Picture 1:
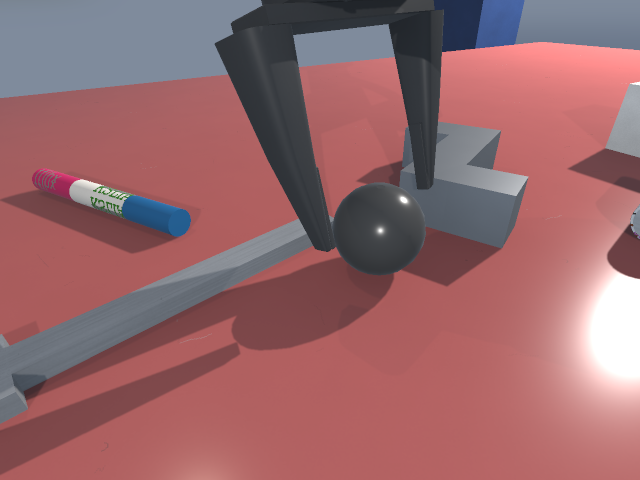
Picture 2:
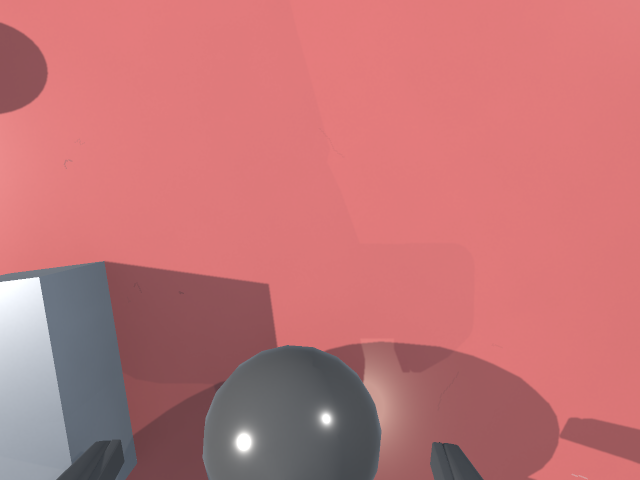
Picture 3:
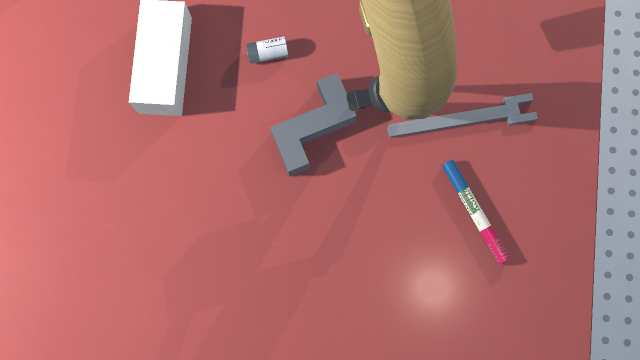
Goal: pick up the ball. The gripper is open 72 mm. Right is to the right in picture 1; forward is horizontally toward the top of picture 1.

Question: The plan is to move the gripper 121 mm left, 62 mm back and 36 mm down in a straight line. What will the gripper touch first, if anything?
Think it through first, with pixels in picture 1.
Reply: Path of the gripper's tip: (382, 214) to (85, 380)
Height above the table: 28 mm to -8 mm
After 21 mm, a finger hits the ball at (395, 206).
Answer: The ball
